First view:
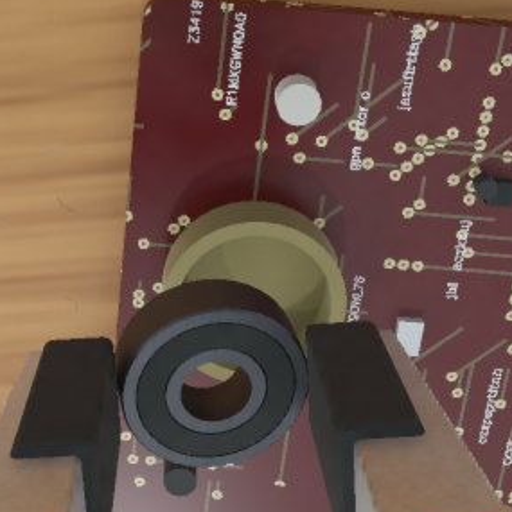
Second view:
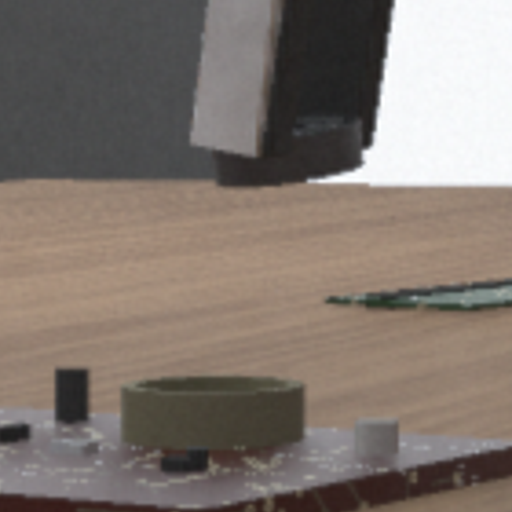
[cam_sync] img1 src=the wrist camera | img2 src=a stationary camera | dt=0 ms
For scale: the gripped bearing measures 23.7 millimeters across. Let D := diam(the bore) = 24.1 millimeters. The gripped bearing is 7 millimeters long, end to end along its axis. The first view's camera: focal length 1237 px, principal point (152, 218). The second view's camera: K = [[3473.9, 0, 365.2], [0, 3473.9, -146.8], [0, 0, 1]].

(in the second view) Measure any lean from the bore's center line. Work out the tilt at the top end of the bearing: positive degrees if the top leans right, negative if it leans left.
-7°
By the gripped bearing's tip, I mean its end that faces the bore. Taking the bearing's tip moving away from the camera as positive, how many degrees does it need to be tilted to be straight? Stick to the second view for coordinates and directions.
-6°
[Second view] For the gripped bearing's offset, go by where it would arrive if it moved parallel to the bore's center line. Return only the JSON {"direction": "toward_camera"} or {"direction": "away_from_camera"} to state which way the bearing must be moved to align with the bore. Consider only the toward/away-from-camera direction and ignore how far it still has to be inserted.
{"direction": "toward_camera"}
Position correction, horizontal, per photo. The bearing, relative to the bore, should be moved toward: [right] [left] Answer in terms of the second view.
Left
